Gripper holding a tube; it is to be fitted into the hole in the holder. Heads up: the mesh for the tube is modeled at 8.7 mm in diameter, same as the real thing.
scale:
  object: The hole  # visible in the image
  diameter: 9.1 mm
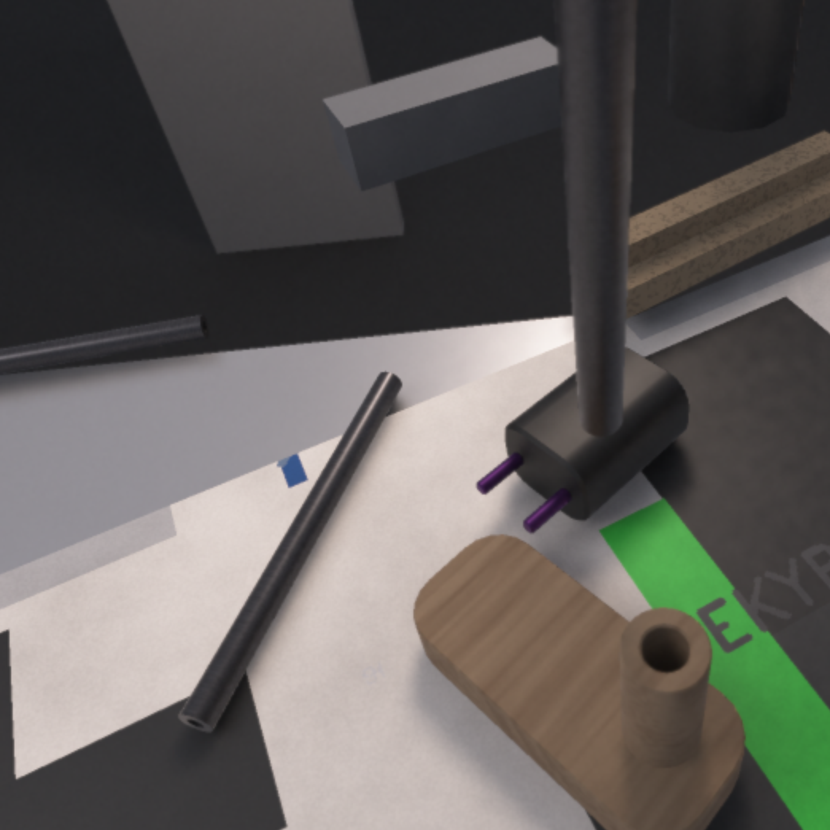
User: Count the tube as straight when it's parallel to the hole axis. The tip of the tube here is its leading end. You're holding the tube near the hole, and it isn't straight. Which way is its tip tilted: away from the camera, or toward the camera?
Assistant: away
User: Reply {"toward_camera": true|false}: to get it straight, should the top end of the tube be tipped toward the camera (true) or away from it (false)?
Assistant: {"toward_camera": false}
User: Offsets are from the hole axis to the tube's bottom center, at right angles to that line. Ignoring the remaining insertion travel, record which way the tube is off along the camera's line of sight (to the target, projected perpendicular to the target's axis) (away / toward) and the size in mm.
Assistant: Away, 35.5 mm
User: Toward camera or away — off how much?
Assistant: 35.5 mm away from the camera.
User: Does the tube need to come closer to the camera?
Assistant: Yes.
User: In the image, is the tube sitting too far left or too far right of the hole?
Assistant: Left
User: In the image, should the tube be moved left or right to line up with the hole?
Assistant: Right
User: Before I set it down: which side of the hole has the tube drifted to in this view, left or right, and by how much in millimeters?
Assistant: Left, 12.3 millimeters
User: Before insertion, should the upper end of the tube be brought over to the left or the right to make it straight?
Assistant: left
